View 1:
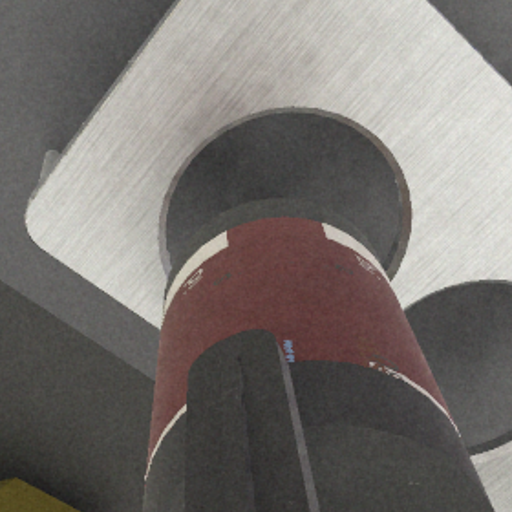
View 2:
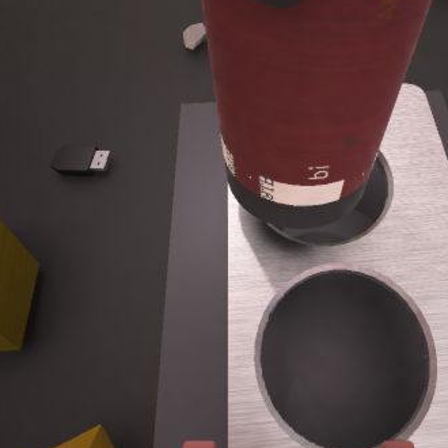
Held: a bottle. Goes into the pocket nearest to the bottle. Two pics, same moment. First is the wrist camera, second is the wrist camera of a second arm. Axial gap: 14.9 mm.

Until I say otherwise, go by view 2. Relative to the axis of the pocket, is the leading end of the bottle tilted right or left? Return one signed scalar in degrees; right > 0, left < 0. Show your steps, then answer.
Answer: Leading end at (296, 172)
50 mm back along its center line: (307, 69)
If it were straight, that would be at (299, 82)
The difference has a component of 6.3 px right
At about 3.24 px/mm, that's 6.3 / 3.24 = 1.9 mm
Its rear end leans asin(1.9 / 50) = 2° that way, so its leading end points left
Final answer: -2

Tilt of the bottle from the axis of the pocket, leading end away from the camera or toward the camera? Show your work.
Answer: Leading end at (296, 172)
50 mm back along its center line: (307, 69)
If it were straight, that would be at (299, 82)
The difference has a component of 14.8 px away from the camera
At about 2.33 px/mm, that's 14.8 / 2.33 = 6.4 mm
Its rear end leans asin(6.4 / 50) = 7° that way, so its leading end points toward the camera
Final answer: toward

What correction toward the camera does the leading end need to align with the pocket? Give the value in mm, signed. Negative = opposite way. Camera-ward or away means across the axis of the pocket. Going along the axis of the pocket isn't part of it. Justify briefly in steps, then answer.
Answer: View 2: leading end at (296, 172), pocket at (321, 178)
View 1: leading end at (274, 305), pocket at (284, 235)
Let g be the gap along the axis, d the offset away from view 2's camera, and s the offset to the right in view 2
s ≈ -11.1 mm
In view 2 it looks 1.1 mm out along the axis: 0.53 g + 0.84 d + 0.05 s = 1.1
In view 1 it looks 16.7 mm out along the axis: 0.45 g - 0.82 d - 0.35 s = 16.7
Solving: g = 14.9 mm, d = -7.4 mm
Final answer: -7.4
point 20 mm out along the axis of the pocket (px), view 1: (294, 270)
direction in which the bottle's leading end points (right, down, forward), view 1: [0.02, -0.53, 0.85]
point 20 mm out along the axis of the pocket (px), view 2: (324, 153)
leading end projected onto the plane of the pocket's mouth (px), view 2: (296, 190)
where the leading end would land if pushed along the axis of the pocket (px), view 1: (268, 278)

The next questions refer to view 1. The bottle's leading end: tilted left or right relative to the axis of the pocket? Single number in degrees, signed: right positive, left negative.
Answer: 1
